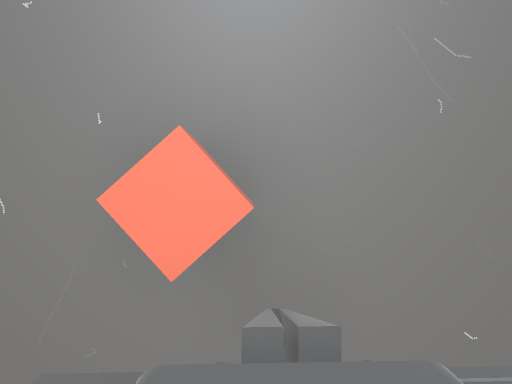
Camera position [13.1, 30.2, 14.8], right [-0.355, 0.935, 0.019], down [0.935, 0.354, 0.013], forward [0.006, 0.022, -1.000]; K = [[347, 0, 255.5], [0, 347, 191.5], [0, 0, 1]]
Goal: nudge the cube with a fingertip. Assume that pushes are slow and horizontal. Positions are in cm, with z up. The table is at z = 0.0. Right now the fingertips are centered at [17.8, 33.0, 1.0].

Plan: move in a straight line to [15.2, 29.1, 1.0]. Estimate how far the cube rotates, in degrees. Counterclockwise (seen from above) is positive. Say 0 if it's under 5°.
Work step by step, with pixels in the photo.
The push goes from [275, 322] to [207, 227].
In the photo, it goes mostly up.
The center of mass is at [185, 201]. Projected to the push's height, it's at [189, 200].
The push's line passes through the center of mass.
Pushing up, through the center of mass, slides it with almost no turn.
Answer: 0
